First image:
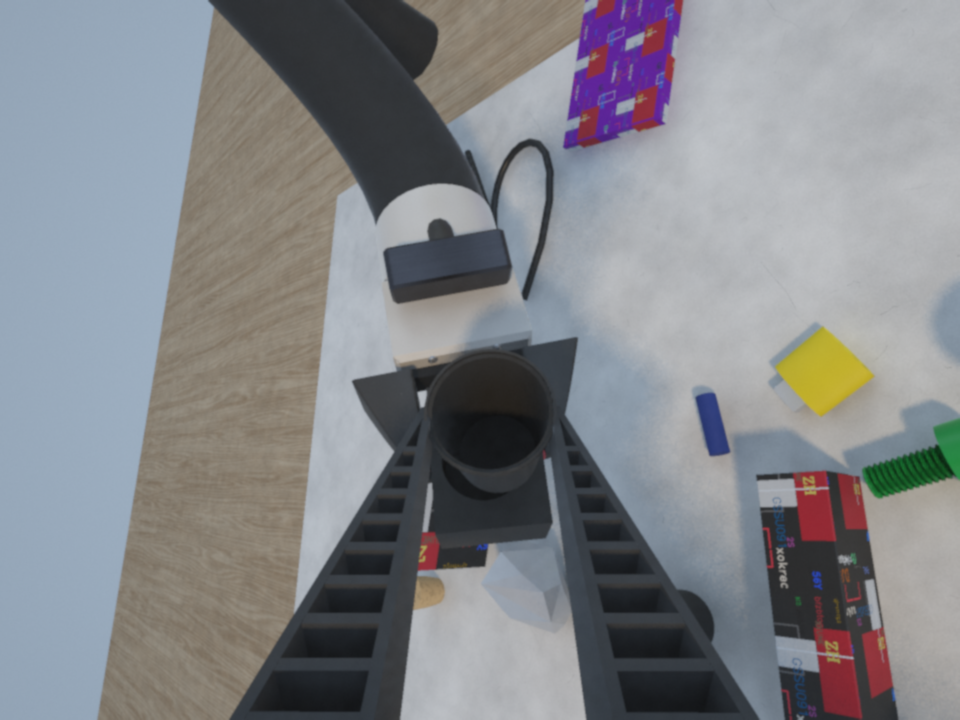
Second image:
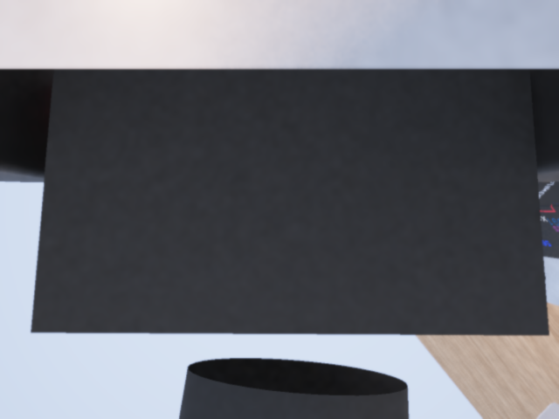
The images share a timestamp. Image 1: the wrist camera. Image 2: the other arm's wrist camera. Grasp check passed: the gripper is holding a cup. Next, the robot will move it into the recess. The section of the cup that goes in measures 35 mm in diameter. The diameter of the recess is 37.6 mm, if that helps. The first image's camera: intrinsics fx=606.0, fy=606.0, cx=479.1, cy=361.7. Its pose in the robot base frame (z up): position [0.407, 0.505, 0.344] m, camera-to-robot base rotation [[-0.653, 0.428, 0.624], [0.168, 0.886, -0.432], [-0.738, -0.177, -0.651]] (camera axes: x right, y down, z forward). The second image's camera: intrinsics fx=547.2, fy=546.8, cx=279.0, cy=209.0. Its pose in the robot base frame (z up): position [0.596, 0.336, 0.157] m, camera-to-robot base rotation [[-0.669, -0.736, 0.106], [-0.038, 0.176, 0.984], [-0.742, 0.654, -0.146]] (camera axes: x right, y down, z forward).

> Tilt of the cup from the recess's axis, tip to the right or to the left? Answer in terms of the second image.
right

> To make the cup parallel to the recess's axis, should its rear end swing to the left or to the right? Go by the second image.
right

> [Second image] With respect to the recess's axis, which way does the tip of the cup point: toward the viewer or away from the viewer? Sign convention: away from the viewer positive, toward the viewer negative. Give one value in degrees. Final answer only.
-1.8

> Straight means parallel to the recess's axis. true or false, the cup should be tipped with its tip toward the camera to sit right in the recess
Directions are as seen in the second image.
false

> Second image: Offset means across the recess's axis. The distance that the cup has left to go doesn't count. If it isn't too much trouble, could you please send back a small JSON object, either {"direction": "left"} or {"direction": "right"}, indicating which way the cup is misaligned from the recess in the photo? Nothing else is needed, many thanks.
{"direction": "right"}

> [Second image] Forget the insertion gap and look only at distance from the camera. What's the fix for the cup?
Move it toward the camera.
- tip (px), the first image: [497, 452]
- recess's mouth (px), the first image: [483, 458]
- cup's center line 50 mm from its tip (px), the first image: [491, 416]
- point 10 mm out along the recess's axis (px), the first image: [483, 451]
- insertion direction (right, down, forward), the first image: [0.02, 0.43, 0.90]
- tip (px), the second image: [296, 373]
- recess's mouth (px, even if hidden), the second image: [258, 323]
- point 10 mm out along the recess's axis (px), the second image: [257, 387]
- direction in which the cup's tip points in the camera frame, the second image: [0.07, -0.99, 0.15]
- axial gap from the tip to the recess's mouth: 7.9 mm
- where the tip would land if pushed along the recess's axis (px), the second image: [297, 323]
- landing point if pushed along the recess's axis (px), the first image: [497, 457]
